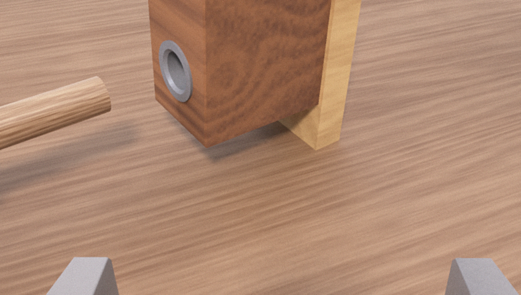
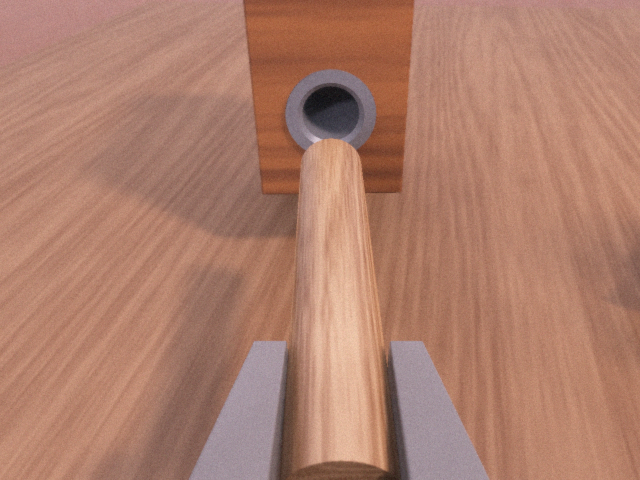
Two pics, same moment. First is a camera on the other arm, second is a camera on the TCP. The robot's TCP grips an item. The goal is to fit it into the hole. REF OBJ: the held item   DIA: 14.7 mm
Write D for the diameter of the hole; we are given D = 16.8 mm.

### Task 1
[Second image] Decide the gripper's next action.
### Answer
It's lined up and straight, so guide it straight in.
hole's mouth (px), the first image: [174, 71]
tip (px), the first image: [102, 94]
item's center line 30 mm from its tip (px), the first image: [27, 119]
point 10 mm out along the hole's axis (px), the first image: [153, 78]
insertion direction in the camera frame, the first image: [0.80, -0.33, 0.49]
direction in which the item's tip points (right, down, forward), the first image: [0.80, -0.35, 0.49]
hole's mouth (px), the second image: [330, 116]
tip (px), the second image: [330, 166]
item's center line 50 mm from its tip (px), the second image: [335, 305]
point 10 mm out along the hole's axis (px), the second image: [330, 129]
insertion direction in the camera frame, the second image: [0.02, -0.57, 0.82]
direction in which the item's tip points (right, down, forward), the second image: [0.00, -0.58, 0.82]
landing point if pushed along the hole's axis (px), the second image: [331, 116]
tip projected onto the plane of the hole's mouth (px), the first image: [174, 72]
